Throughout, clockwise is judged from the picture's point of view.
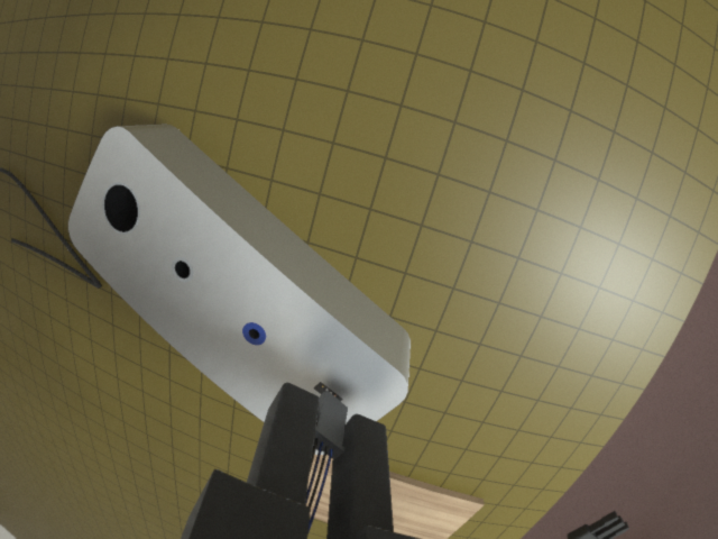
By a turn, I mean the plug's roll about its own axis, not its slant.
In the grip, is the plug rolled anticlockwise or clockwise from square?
clockwise
